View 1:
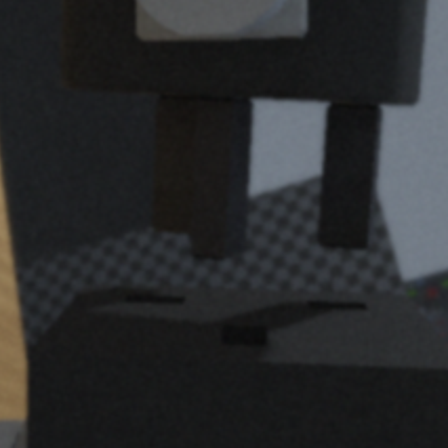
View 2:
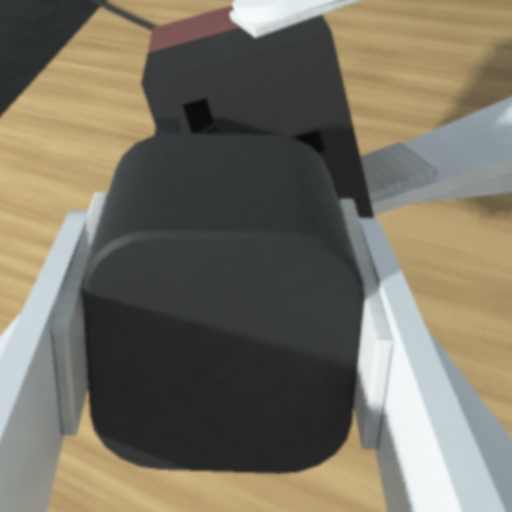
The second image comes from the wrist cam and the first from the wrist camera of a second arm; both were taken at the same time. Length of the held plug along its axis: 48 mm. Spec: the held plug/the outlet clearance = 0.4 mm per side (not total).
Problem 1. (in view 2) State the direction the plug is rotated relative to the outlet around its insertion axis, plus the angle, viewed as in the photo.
clockwise, 16°

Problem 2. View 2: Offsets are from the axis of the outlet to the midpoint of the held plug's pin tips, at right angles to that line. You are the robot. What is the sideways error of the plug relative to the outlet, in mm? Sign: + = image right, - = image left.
-8.7 mm

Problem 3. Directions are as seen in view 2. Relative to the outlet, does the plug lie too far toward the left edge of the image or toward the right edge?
It lies too far toward the left edge.

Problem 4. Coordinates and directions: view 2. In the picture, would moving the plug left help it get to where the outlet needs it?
No

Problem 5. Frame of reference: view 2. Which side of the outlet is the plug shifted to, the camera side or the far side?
The far side, 2.5 mm.
